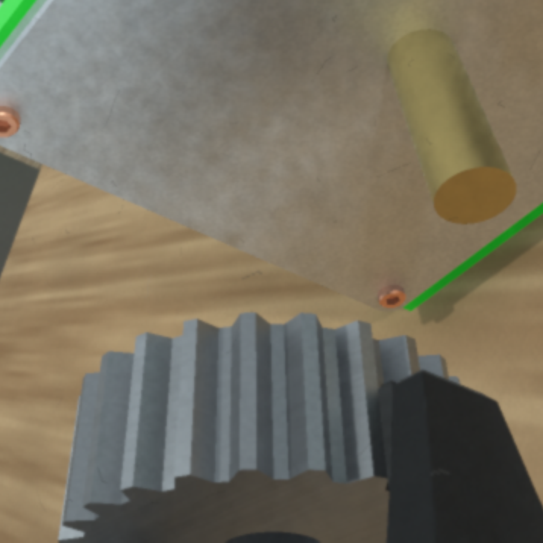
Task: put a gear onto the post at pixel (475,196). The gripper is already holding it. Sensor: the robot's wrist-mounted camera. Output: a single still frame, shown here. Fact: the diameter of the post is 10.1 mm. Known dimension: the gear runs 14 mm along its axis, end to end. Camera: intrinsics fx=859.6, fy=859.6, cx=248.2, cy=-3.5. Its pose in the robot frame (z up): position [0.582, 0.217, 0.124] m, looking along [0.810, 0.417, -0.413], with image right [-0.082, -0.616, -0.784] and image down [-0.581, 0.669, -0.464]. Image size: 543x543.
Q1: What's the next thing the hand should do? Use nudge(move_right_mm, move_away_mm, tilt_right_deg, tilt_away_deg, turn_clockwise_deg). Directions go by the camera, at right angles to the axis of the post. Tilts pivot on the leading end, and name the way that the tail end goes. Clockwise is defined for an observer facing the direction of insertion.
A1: nudge(28.8, -8.7, 6, -5, 0)

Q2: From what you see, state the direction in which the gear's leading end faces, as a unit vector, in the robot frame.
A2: [0.99, -0.14, 0.00]

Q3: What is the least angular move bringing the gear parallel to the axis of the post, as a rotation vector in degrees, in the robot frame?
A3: [0, 0, 8]

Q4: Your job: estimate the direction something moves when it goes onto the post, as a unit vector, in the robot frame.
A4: [1.00, 0.00, 0.00]

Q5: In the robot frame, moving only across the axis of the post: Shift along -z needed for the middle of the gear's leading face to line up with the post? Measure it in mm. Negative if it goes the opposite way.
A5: 11.4
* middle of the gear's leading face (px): (269, 405)
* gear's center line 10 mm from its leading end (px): (271, 503)
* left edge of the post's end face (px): (433, 205)
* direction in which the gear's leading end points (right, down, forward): [0.00, -0.67, 0.74]
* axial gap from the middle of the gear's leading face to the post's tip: 15.7 mm
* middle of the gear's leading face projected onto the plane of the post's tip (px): (257, 287)
